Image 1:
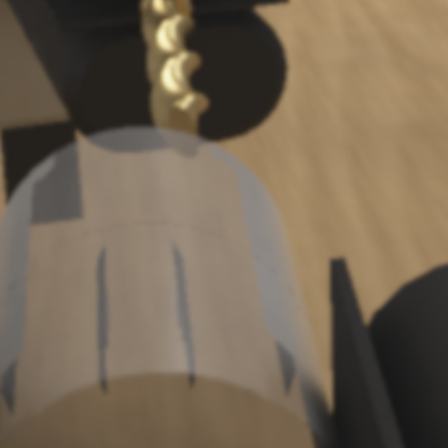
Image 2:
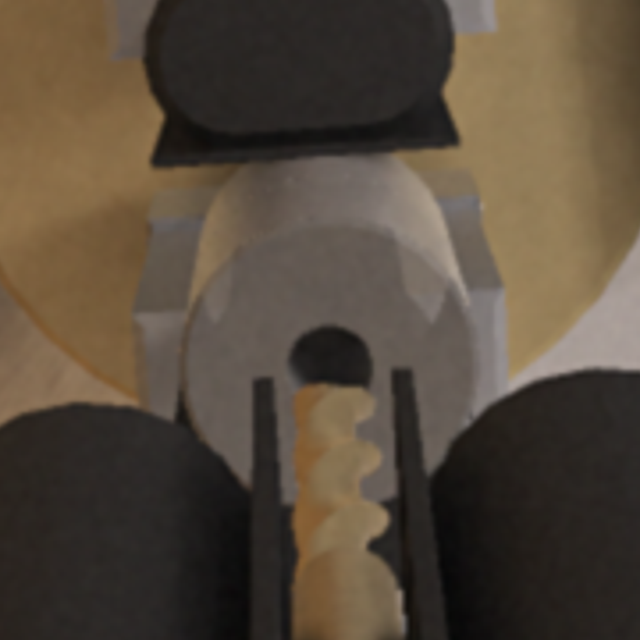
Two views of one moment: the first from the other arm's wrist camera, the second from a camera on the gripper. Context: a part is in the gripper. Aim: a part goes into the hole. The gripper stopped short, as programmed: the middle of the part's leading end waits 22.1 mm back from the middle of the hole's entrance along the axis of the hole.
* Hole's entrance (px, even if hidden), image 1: (139, 269)
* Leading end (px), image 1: (183, 132)
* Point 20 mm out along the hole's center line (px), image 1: (131, 148)
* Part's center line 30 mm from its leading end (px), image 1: (165, 7)
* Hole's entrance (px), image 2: (329, 368)
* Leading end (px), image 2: (334, 403)
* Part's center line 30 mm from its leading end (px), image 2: (345, 601)
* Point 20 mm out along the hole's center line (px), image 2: (335, 463)
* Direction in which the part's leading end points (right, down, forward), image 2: [0.03, -0.35, 0.94]
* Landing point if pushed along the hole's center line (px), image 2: (328, 306)
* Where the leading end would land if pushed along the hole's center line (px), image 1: (201, 262)
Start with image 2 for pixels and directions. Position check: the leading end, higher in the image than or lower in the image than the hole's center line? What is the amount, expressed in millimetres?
Higher, 3 mm
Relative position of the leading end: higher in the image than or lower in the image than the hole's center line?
Higher
